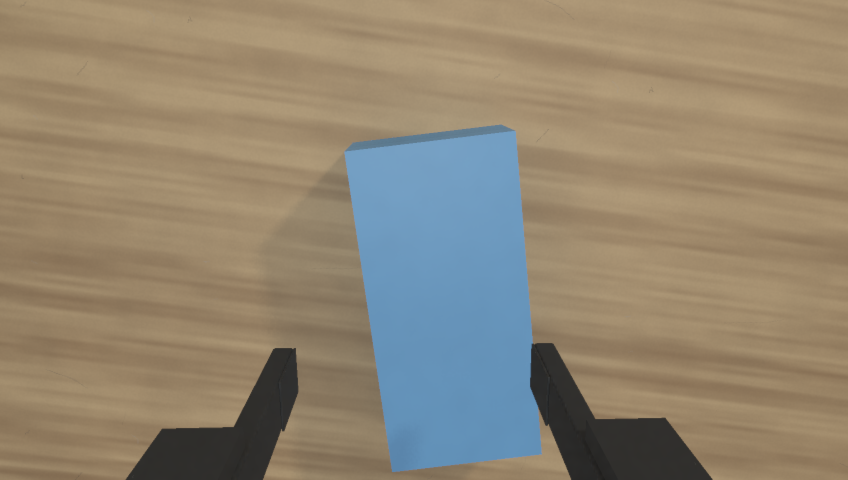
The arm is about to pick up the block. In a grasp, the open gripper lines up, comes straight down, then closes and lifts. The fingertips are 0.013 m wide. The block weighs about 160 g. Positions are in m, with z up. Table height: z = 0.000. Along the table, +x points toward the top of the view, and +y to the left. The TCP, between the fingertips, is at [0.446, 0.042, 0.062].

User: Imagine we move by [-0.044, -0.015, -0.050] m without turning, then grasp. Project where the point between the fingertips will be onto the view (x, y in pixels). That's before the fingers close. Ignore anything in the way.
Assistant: [453, 416]

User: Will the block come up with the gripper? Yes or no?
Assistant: Yes
